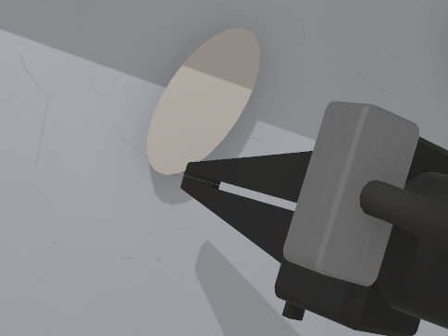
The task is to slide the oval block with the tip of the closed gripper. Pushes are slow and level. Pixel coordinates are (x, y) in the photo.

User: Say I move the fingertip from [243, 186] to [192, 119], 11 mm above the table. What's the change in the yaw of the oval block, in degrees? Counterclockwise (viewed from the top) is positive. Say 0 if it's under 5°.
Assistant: -13
